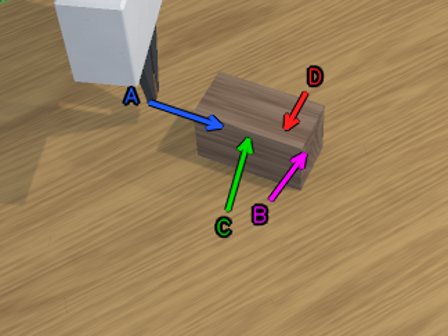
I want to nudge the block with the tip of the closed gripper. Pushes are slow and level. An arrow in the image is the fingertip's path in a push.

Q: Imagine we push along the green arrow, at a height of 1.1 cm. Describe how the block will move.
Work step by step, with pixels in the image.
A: The push goes from [228, 209] to [248, 140].
In the image, it goes mostly up.
The center of mass is at [259, 130]. Projected to the push's height, it's at [260, 141].
The push's line passes left of the center of mass.
Pushing up, left of the center of mass, turns it clockwise.
Answer: It slides, and turns clockwise by about 35° (seen from above).
